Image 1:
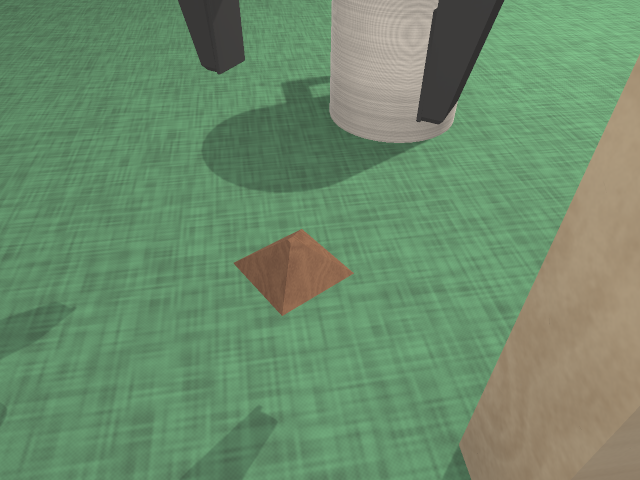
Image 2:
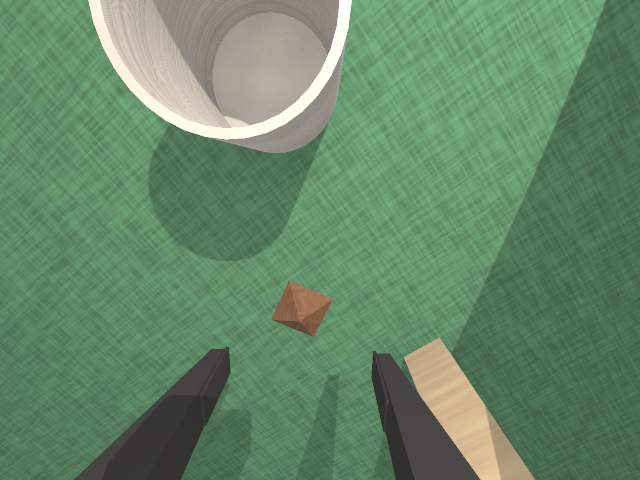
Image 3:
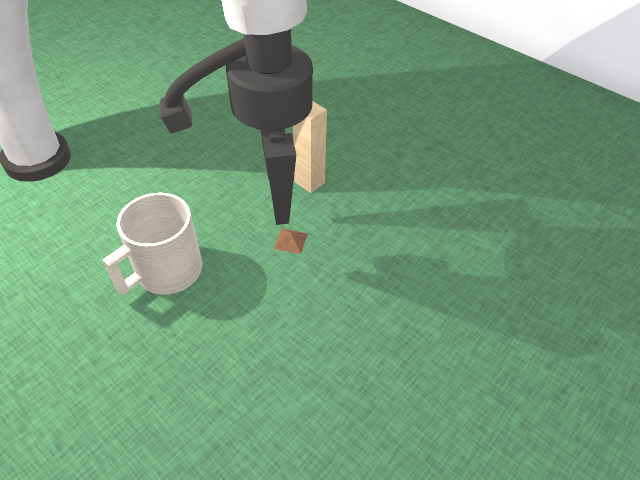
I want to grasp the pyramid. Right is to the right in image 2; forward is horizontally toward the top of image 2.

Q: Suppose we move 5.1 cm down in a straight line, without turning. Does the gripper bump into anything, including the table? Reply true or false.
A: false
